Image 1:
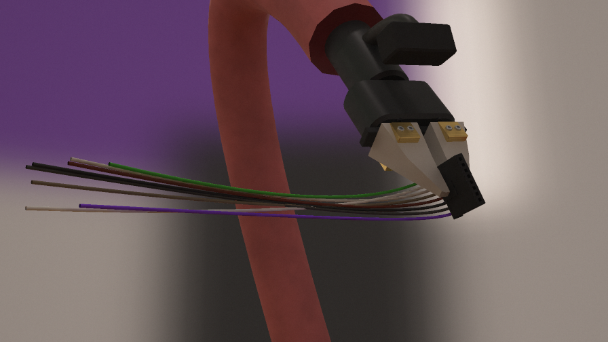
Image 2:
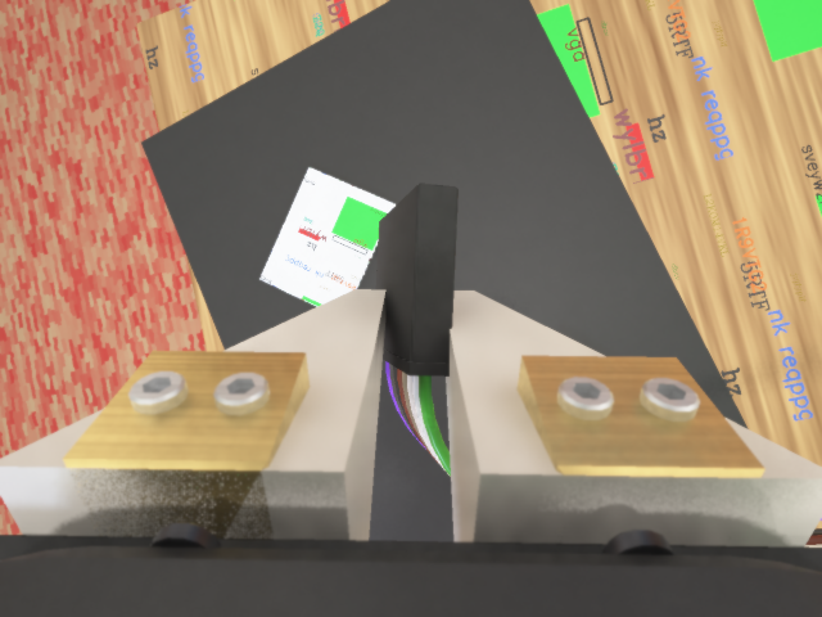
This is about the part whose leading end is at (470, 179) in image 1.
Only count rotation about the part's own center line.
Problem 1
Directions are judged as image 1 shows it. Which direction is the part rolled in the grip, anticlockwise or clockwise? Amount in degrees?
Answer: Anticlockwise, 14°

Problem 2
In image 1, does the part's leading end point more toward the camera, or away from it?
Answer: Toward
